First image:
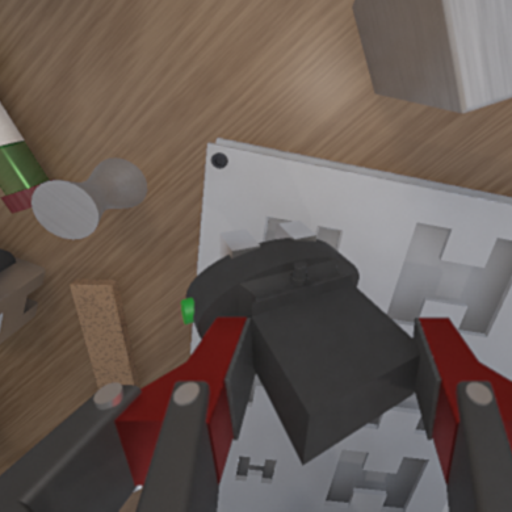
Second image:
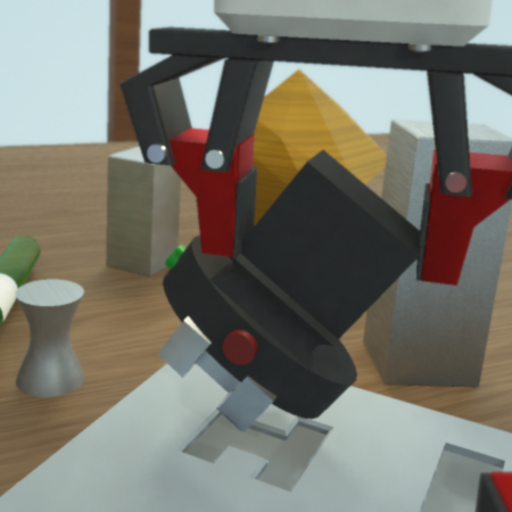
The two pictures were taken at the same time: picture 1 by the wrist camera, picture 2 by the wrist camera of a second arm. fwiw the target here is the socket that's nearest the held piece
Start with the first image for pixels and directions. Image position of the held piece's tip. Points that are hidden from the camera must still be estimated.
(259, 260)

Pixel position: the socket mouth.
(298, 257)

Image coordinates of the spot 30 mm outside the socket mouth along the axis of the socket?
(292, 300)

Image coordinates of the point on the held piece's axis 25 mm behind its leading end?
(288, 297)

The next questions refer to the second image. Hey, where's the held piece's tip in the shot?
(220, 368)

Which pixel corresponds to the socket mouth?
(257, 438)

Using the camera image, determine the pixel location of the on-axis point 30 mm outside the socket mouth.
(266, 340)

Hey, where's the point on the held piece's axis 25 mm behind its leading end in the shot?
(270, 311)

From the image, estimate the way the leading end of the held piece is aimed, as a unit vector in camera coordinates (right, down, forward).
[-0.55, 0.71, 0.43]

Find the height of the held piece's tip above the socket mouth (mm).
15.1 mm

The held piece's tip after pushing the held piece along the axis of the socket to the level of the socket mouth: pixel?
(216, 414)

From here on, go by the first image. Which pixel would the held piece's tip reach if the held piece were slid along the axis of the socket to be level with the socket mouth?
(265, 242)

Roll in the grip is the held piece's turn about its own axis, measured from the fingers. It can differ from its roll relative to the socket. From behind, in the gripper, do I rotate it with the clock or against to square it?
against

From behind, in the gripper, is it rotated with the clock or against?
with

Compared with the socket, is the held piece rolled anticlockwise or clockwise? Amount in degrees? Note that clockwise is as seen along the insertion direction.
anticlockwise, 5 degrees

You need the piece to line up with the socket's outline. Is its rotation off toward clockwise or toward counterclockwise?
It's off toward counterclockwise.

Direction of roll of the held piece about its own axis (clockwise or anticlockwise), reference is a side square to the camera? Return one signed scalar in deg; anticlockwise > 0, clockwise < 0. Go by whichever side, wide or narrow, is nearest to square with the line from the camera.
-33

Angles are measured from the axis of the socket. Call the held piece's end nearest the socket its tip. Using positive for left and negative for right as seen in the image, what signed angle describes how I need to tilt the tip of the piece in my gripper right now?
-33°

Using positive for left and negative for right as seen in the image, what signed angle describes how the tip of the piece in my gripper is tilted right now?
33°

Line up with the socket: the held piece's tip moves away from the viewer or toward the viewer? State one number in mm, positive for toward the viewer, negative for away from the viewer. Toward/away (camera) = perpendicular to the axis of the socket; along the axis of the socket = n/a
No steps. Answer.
-3.5

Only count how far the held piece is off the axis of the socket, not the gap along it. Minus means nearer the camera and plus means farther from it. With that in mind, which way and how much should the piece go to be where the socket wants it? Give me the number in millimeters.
+3.5 mm

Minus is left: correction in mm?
15.3 mm

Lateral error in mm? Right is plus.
-15.3 mm

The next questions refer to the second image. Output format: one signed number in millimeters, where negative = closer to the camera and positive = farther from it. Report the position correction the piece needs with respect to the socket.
-10.0

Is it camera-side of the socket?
No.
